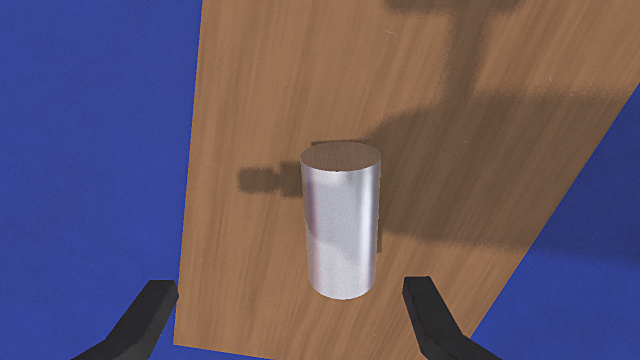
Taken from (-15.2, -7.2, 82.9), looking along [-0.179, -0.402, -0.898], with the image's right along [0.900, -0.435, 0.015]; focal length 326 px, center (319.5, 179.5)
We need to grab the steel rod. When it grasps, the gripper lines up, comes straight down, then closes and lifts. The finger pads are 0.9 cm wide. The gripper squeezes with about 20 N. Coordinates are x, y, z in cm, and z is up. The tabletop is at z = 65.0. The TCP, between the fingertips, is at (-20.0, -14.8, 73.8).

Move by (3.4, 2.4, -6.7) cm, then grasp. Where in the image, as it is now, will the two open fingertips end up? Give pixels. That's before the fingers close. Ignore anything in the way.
(253, 136) and (418, 135)

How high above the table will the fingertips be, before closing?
2.1 cm

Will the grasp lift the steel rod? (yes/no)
no

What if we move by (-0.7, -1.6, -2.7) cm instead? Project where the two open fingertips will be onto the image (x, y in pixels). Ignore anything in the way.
(207, 273) and (386, 271)

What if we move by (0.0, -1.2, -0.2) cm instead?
(197, 304) and (411, 301)

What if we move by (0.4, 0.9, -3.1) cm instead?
(199, 220) and (388, 218)

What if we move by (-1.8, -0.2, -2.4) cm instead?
(167, 265) and (353, 263)
